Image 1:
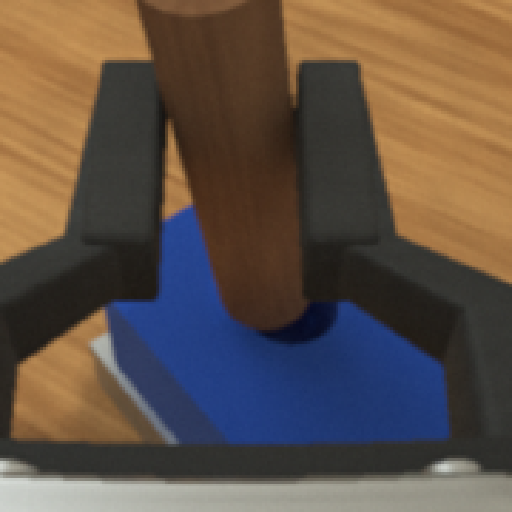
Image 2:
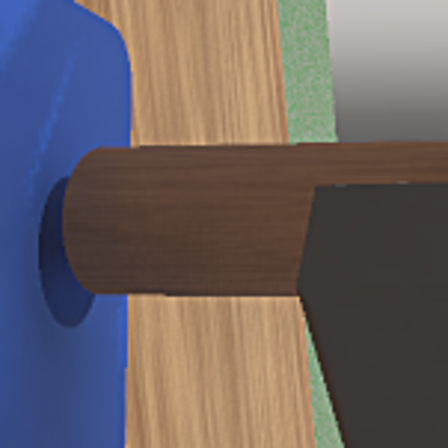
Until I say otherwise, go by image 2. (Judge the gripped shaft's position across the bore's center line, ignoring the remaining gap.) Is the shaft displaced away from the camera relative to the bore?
No
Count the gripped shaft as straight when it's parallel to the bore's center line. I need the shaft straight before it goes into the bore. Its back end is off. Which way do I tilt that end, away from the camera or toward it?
Away from the camera.
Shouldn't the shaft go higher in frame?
No
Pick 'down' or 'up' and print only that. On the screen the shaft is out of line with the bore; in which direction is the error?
up
